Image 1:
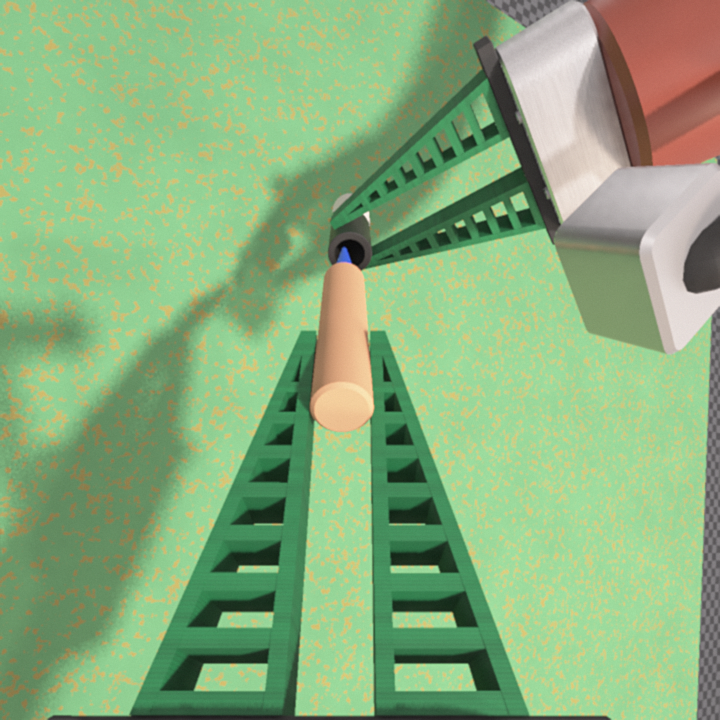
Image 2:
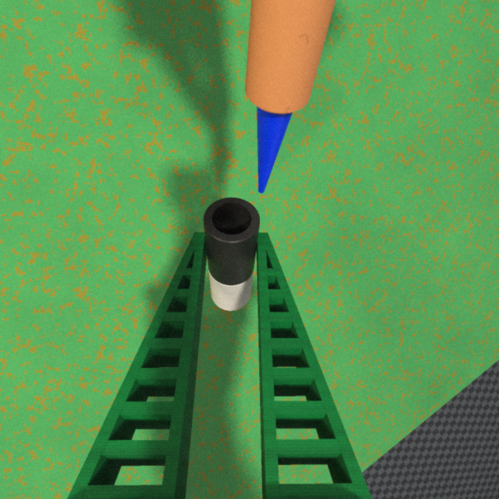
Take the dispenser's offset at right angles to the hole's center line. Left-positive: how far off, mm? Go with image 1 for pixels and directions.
2.6 mm
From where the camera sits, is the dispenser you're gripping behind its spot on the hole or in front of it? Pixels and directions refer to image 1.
In front
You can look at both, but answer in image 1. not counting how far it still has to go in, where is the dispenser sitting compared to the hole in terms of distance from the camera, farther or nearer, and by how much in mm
nearer, 9.3 mm
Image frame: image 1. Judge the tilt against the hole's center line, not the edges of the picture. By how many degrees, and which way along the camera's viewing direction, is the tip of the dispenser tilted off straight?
2° away from the camera
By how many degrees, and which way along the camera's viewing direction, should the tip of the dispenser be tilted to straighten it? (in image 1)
2° toward the camera
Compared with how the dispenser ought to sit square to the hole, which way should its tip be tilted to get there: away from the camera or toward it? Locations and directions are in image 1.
Toward it
